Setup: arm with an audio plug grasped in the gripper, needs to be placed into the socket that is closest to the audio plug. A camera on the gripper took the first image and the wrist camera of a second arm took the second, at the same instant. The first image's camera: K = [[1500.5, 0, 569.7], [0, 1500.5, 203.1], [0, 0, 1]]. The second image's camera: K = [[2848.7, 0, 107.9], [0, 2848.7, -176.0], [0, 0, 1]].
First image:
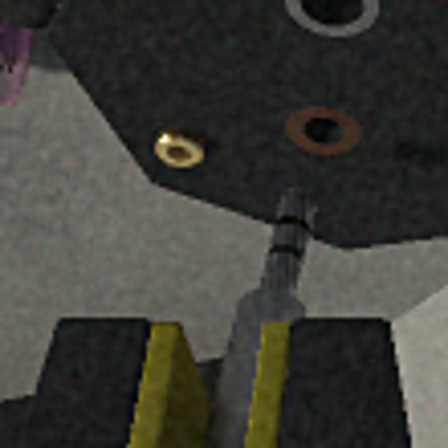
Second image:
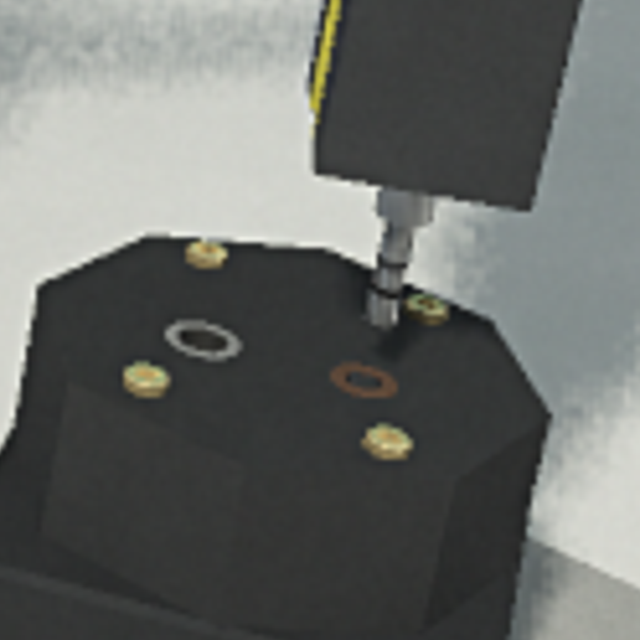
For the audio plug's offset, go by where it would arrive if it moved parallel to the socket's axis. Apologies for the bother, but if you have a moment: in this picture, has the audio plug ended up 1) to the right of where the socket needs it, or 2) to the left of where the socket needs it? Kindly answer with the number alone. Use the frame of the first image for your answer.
2

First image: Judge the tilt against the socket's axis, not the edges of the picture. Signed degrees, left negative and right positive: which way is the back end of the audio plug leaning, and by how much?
-5°
